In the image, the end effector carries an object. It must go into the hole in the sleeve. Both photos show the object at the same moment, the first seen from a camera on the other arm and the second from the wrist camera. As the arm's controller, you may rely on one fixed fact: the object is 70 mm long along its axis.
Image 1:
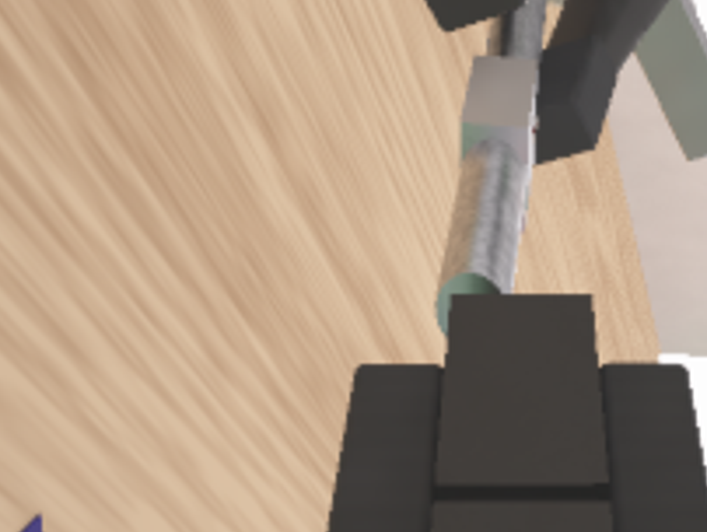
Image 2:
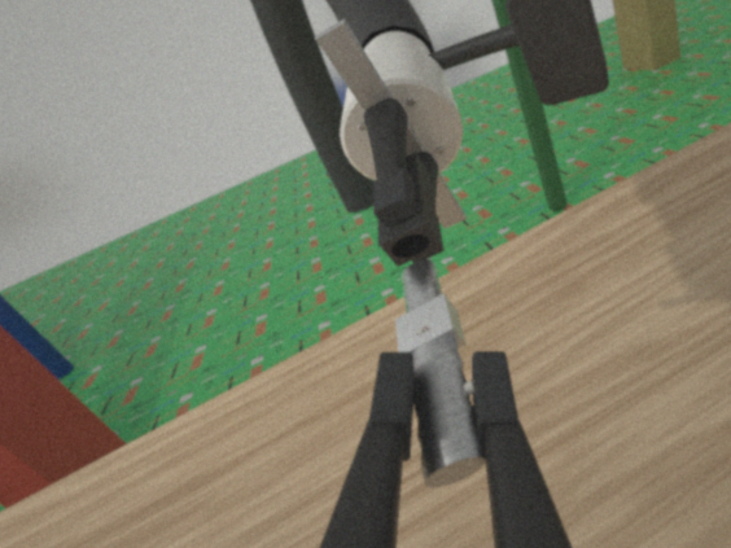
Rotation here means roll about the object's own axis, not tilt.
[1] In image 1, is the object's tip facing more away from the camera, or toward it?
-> toward

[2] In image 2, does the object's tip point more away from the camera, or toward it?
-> away

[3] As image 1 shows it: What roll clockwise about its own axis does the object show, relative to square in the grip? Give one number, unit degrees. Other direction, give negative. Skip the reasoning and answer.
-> 28.5

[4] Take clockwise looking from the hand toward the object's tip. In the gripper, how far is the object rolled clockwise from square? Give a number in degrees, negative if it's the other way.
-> -28.5
